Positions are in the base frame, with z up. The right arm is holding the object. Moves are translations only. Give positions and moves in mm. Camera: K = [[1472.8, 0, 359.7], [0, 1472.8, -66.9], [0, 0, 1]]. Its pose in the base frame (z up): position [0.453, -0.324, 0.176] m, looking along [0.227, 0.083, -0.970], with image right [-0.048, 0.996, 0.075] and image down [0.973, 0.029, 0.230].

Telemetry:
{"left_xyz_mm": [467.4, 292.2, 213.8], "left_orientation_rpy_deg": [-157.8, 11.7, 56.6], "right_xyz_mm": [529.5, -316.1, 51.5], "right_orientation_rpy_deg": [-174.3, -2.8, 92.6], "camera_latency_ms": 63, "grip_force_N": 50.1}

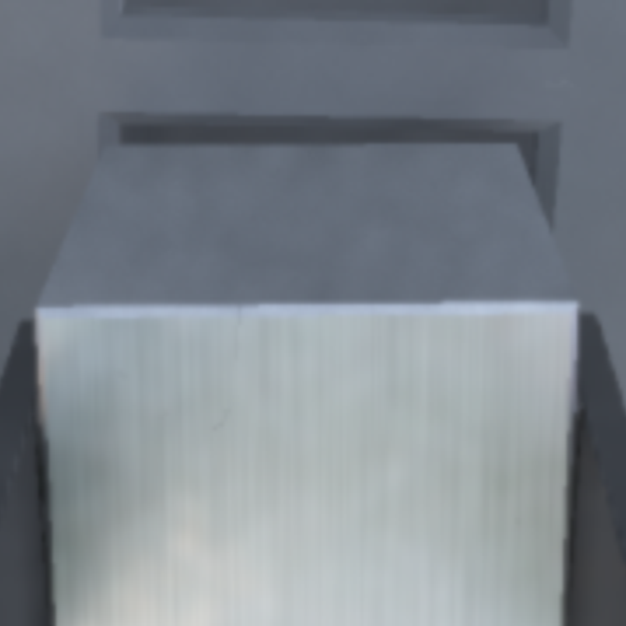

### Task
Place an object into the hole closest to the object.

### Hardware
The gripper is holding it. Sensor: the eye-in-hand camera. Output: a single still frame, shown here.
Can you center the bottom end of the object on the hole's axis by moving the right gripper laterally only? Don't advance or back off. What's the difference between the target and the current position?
[1.1, 1.5, 0.0]
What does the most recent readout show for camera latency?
63 ms
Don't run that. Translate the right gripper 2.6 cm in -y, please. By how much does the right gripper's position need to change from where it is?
[0.0, -26.0, 0.0]
